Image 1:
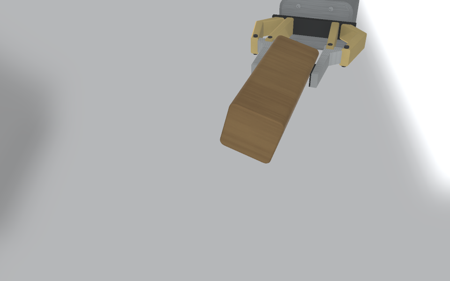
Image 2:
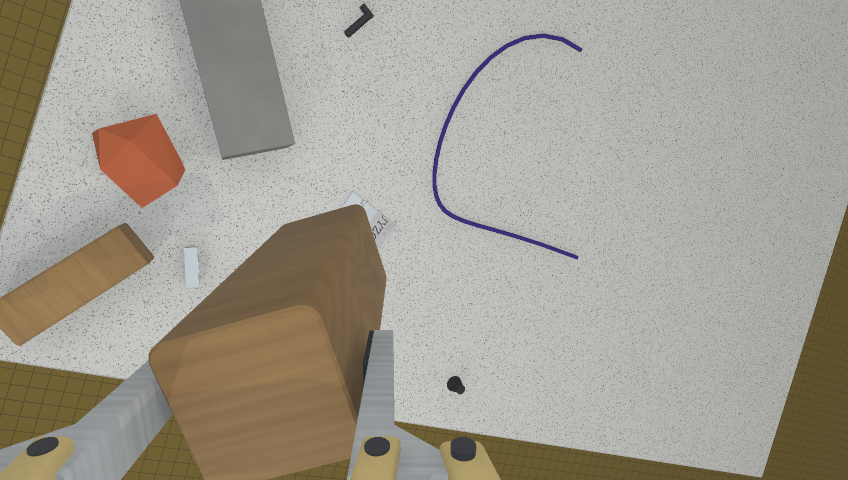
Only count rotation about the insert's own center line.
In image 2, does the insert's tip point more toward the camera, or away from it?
away

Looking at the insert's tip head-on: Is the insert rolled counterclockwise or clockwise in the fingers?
clockwise

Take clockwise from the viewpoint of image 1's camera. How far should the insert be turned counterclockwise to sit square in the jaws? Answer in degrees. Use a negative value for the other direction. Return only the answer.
15.9

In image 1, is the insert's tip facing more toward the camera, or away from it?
toward

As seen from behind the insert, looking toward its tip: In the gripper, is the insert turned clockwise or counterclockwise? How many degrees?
15.9 degrees counterclockwise
